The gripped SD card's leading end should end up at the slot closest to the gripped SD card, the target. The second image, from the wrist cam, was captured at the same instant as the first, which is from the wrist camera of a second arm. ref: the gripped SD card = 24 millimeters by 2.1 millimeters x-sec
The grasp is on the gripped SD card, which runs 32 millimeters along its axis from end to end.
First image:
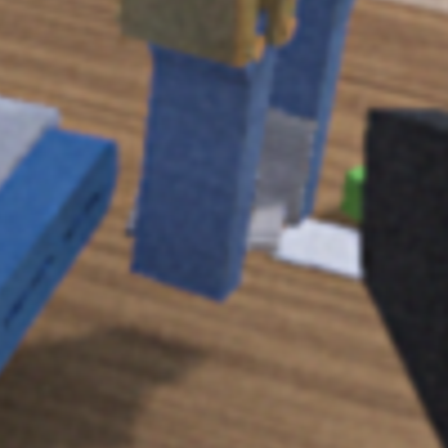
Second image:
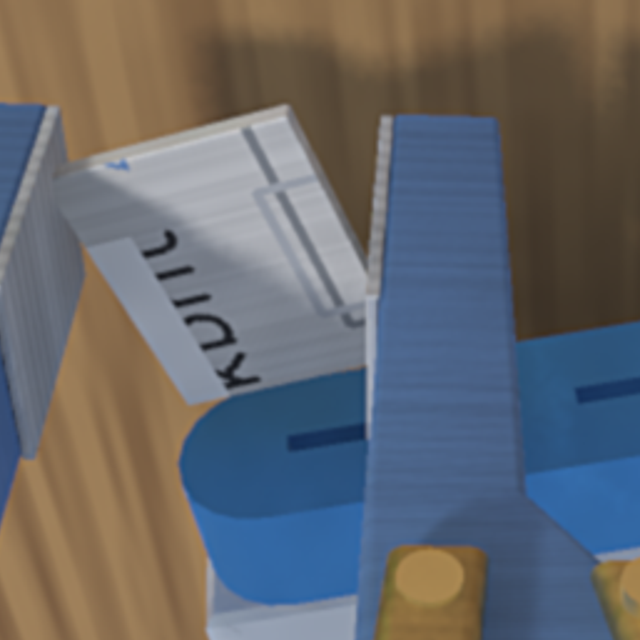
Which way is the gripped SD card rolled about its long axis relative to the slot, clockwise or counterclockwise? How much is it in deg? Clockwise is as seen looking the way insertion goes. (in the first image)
6 degrees clockwise

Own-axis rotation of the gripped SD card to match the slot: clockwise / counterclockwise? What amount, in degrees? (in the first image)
6 degrees counterclockwise

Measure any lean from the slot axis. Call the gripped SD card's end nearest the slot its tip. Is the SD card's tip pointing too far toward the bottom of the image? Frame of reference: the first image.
Yes

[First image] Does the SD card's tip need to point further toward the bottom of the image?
No

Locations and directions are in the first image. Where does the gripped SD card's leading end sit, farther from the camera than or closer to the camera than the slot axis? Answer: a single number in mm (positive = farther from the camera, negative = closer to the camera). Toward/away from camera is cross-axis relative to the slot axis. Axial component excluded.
9

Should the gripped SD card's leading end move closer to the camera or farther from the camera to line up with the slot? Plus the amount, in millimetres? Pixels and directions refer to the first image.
9 mm closer

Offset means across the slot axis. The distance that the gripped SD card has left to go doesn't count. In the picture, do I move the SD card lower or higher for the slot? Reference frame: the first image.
Move it lower in the picture.

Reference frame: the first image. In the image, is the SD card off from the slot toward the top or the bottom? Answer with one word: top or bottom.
top

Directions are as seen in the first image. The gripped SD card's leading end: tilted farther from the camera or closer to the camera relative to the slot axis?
closer

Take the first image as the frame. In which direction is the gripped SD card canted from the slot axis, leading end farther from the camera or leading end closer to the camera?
closer
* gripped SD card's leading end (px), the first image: [133, 208]
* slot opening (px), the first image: [82, 215]
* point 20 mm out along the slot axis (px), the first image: [173, 236]
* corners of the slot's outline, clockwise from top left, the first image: [101, 183], [101, 193], [61, 249], [61, 239]
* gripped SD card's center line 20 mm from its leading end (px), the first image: [226, 218]
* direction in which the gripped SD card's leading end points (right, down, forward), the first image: [-0.99, -0.10, 0.10]
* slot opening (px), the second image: [402, 424]
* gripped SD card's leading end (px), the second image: [298, 374]
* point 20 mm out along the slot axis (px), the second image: [369, 283]
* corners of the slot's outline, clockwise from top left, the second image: [287, 435], [515, 397], [518, 414], [288, 452]
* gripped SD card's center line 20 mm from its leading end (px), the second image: [218, 236]
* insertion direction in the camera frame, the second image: [0.13, 0.74, 0.66]
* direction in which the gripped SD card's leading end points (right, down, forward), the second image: [0.31, 0.68, 0.66]
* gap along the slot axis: 8 mm
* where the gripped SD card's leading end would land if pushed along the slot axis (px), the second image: [313, 429]
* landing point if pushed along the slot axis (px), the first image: [97, 200]

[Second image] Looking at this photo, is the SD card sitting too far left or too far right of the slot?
It's sitting too far left.

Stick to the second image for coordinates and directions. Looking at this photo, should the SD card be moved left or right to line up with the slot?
It should be moved right.

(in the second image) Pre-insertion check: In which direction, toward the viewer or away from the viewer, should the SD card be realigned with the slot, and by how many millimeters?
Toward the viewer, 3 mm

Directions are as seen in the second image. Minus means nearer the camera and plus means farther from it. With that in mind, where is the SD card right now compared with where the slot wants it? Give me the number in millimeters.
+3 mm
